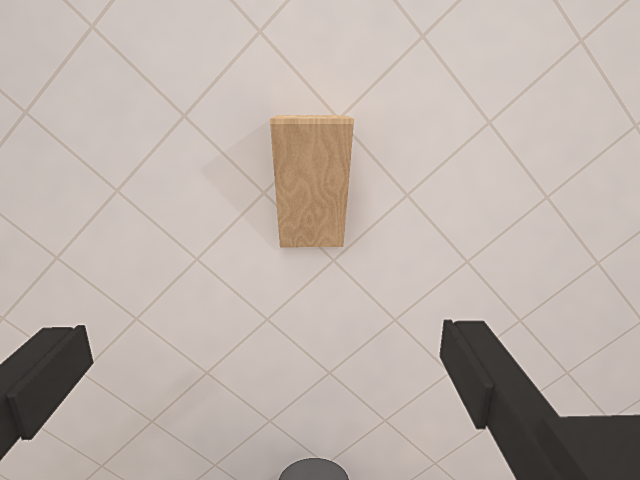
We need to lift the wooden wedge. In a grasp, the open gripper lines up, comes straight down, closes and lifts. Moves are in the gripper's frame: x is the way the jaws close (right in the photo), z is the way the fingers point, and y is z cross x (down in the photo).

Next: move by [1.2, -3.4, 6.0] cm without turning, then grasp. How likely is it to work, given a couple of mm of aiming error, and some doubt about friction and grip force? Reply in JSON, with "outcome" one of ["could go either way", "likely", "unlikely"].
{"outcome": "unlikely"}

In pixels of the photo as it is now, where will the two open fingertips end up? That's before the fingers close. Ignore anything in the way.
[181, 181] and [431, 179]
